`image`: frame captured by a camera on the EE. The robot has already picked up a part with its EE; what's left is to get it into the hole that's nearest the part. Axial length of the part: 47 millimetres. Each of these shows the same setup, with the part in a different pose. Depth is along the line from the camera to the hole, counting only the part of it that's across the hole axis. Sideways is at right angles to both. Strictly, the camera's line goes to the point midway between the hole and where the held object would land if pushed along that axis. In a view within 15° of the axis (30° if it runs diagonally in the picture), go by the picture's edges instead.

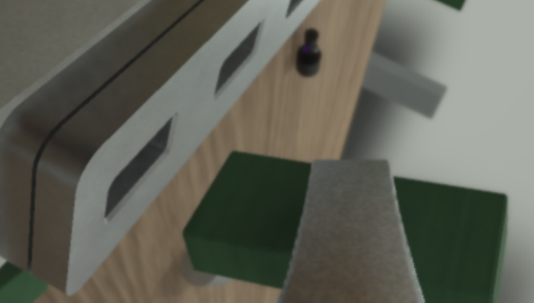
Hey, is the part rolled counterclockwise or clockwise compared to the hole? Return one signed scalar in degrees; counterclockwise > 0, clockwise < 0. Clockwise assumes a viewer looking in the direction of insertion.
4
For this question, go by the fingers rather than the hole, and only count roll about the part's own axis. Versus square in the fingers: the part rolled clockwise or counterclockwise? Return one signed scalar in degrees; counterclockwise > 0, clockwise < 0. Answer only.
18
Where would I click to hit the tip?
[212, 207]

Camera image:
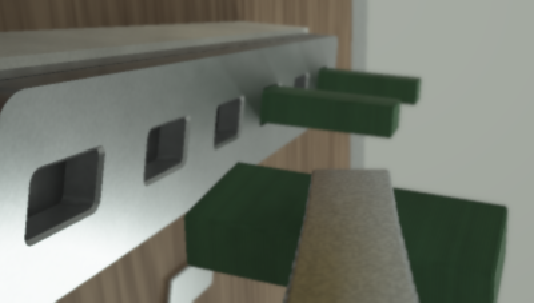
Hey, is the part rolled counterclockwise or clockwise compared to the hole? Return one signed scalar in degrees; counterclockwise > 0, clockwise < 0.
16
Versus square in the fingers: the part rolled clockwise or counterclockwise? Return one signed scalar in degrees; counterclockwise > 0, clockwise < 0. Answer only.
0
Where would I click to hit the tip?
[213, 210]

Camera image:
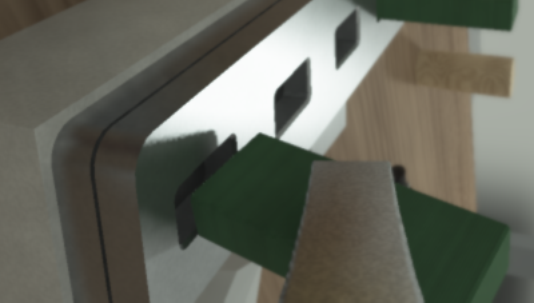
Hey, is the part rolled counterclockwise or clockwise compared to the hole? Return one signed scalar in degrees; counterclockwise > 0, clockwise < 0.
11
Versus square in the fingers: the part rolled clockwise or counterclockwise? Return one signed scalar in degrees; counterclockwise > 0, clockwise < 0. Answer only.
14
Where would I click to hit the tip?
[229, 181]

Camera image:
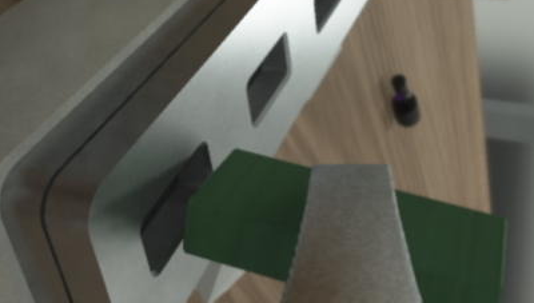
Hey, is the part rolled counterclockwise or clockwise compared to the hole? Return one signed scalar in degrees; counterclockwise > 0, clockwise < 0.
-14
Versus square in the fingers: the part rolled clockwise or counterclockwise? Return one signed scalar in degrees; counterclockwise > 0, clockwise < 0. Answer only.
0
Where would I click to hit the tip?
[209, 196]

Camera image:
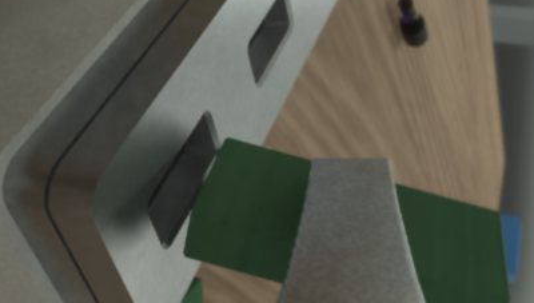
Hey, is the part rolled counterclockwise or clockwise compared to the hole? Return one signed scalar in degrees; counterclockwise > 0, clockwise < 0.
-13
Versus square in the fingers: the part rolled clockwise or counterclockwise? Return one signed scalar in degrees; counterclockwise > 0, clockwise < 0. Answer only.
10
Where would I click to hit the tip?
[205, 193]
